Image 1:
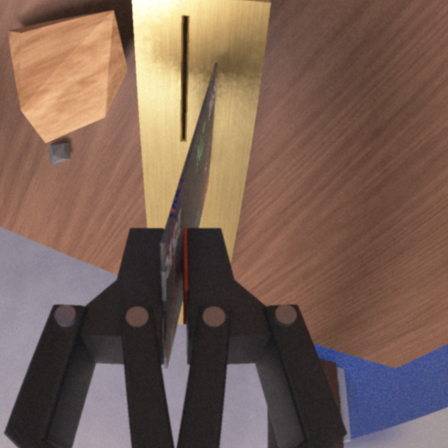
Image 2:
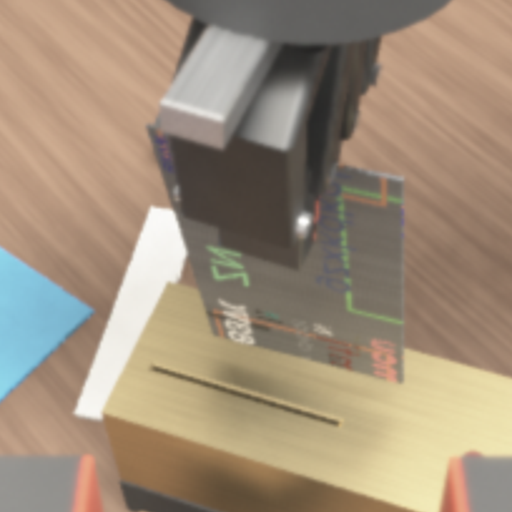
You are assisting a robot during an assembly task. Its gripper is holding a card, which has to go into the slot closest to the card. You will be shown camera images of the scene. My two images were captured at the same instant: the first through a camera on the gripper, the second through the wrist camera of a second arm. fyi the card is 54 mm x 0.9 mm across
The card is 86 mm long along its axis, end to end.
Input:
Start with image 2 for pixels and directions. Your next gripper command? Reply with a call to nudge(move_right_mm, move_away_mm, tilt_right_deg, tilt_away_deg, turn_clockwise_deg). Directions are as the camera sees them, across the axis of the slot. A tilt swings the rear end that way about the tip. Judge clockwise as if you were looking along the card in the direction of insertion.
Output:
nudge(-17.0, -5.7, 6, 5, 0)
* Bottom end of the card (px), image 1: (212, 127)
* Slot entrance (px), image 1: (184, 83)
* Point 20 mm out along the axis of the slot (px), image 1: (180, 111)
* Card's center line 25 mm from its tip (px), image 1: (203, 164)
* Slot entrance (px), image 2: (244, 394)
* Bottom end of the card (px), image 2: (306, 358)
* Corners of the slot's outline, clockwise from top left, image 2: (156, 364), (337, 419), (336, 424), (153, 369)
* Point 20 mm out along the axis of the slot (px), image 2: (241, 353)
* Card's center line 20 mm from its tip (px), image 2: (300, 320)
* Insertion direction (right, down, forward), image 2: [0.01, 0.50, 0.86]
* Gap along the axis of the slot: 8.4 mm
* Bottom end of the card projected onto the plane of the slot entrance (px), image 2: (306, 375)
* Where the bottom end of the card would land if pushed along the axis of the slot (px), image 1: (212, 115)
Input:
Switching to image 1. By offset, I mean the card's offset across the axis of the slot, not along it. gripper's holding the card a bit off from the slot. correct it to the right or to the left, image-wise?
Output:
to the left
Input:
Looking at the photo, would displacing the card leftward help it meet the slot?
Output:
Yes
